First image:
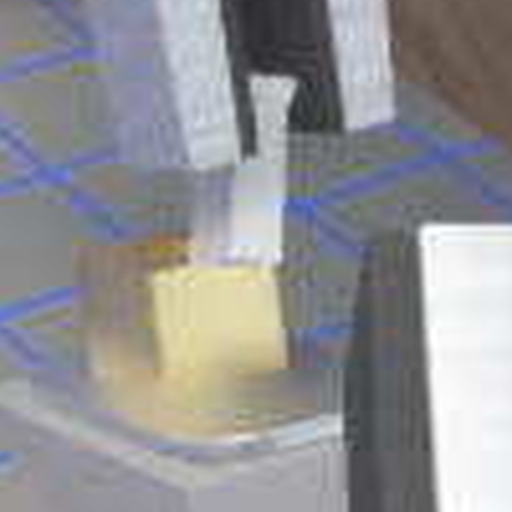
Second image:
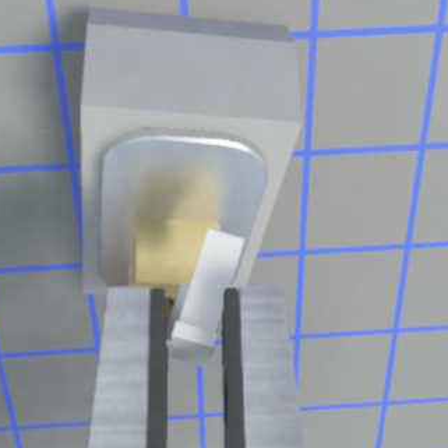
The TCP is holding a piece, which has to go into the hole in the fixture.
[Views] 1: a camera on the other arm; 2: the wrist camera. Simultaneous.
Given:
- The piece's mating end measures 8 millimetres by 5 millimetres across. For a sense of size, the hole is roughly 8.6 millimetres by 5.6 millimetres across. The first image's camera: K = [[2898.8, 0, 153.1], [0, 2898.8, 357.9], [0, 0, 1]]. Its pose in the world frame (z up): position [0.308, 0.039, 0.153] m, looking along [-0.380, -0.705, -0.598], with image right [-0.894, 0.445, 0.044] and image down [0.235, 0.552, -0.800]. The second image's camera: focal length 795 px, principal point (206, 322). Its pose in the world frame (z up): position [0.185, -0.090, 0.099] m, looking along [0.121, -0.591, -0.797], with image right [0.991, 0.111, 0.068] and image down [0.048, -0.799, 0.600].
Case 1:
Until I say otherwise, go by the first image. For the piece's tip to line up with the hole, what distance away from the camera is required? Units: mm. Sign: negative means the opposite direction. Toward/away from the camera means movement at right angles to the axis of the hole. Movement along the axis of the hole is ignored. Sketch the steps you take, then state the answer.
The first image: leading end at (234, 263), hole at (171, 249)
The second image: leading end at (224, 244), hole at (172, 310)
Let g be the gap along the axis, d the offset away from the first image's camera, and s the offset to the right in the first image
s ≈ 5.7 mm
In the first image it looks -2.2 mm out along the axis: 0.98 g + 0.2 d = -2.2
In the second image it looks 7.2 mm across the axis (right is positive): -0.49 d - 0.87 s = 7.2
Solving: g = 2.8 mm, d = -24.8 mm
So: +24.8

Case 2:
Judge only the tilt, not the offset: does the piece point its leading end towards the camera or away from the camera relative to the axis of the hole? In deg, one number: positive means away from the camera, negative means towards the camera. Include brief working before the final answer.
If it were straight, the piece would be seen about 78° from end-on
It's seen about 93° from end-on
Its tail end leans 93 - 78 = 15° away from the camera, so its leading end points towards the camera
So: -15

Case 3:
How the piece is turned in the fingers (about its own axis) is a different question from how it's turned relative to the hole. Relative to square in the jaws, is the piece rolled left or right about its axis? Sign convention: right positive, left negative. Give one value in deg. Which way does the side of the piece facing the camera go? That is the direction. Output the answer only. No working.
-4

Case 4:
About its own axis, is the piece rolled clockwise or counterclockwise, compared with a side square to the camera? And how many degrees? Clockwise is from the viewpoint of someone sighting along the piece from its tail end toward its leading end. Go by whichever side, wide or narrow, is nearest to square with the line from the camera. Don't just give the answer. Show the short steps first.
Across its leading end, its midline runs from (210, 262) to (259, 265)
Square to the camera, that would run from (207, 262) to (262, 264)
So it's rolled about 28° counterclockwise
So: Counterclockwise, 28 deg

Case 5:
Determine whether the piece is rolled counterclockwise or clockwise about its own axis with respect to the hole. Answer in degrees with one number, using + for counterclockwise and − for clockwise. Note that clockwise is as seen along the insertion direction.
+2

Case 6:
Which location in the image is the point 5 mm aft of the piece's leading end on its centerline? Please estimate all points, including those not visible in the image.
(236, 208)

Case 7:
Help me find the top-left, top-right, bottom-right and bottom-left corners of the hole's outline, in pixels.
(127, 250), (177, 238), (215, 248), (164, 260)

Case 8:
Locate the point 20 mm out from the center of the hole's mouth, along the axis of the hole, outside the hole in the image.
(140, 49)

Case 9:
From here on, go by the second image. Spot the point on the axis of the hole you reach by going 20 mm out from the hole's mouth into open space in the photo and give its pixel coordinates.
(171, 422)

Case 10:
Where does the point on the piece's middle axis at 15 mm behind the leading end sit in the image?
(193, 342)

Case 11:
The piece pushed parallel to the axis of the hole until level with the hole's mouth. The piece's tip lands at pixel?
(223, 227)

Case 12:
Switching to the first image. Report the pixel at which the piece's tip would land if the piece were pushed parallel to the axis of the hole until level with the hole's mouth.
(239, 294)
